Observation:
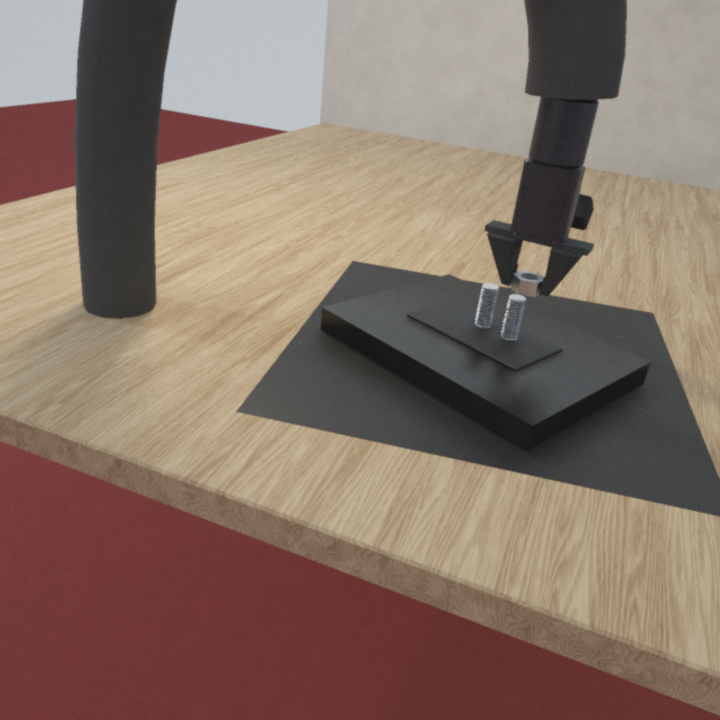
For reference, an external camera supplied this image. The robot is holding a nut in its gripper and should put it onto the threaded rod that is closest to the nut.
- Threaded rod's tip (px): [517, 297]
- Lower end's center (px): [526, 290]
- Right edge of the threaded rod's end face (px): [525, 299]
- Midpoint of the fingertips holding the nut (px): [526, 287]
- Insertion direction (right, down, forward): [-0.10, 0.88, 0.47]
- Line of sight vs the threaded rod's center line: 69.5 deg
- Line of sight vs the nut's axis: 69.6 deg
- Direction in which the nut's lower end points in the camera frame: [-0.09, 0.88, 0.47]
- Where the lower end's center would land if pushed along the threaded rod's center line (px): [524, 301]

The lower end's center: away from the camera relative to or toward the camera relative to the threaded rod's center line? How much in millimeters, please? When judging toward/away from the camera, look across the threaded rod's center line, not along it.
Hard to tell from this view: somewhere between 16 mm toward and 5 mm toward. I'd look again from closer, or from another side.

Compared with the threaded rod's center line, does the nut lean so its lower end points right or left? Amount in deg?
Right, 0.2 deg
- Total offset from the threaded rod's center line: 10 mm
